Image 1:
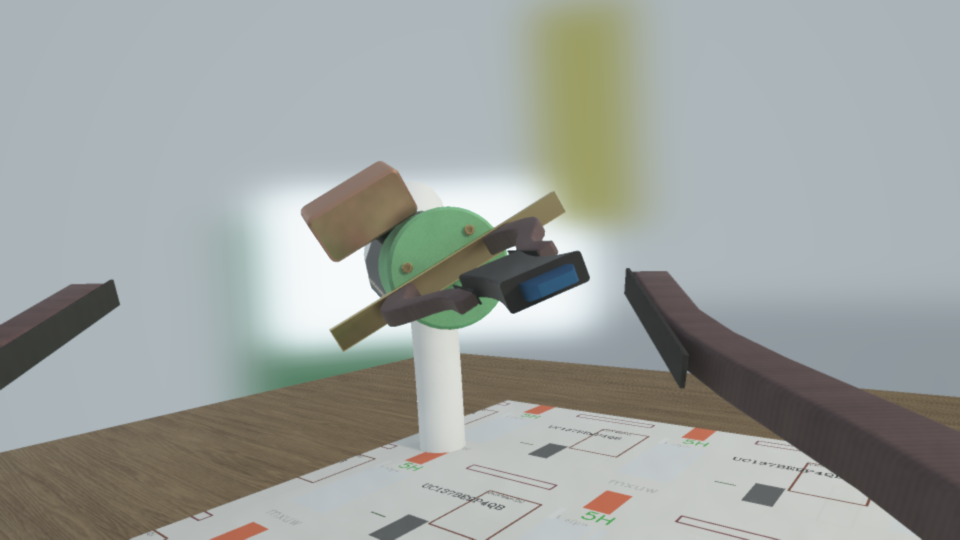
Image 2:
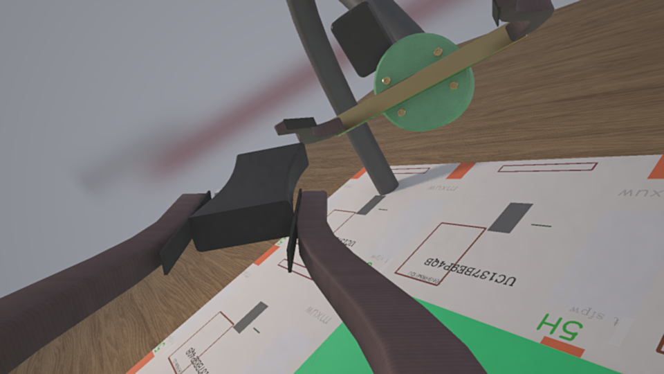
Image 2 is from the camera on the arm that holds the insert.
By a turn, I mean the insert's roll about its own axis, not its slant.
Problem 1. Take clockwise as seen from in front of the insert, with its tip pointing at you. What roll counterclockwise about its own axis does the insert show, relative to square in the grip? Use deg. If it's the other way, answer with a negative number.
-10

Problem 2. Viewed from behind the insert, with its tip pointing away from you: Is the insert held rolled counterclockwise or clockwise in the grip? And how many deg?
10° counterclockwise

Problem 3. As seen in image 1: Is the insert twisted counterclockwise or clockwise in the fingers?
clockwise
